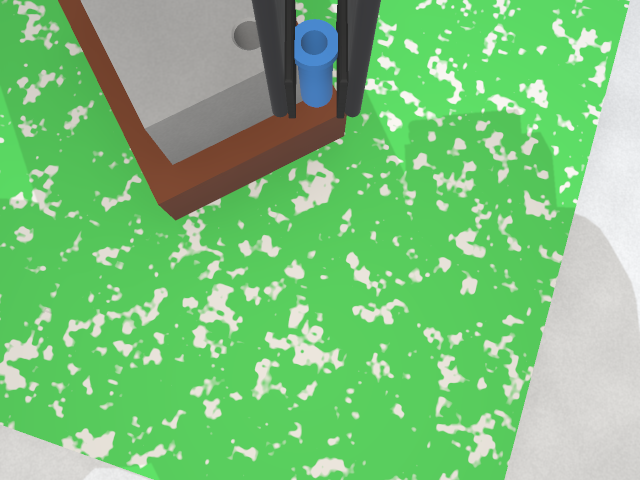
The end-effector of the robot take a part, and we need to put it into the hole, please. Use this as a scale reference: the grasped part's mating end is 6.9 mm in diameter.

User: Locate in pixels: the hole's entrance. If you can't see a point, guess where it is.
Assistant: [249, 33]
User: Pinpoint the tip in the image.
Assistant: [316, 92]
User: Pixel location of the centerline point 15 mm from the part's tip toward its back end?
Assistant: [314, 58]
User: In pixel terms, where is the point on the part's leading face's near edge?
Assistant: [318, 107]
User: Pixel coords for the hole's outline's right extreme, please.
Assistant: [264, 32]
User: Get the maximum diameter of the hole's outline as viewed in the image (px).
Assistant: 31
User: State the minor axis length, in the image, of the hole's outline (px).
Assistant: 28
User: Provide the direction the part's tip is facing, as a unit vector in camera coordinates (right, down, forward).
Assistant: [0.02, 0.18, 0.98]
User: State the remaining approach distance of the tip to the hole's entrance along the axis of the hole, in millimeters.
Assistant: 4.8 mm
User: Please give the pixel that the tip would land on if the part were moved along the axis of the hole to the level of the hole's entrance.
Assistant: [316, 101]
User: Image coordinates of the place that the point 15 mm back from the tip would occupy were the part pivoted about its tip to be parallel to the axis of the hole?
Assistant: [316, 58]
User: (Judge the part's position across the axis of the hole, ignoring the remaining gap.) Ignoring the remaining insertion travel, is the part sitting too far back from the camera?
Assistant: No.
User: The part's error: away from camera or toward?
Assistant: Toward the camera.
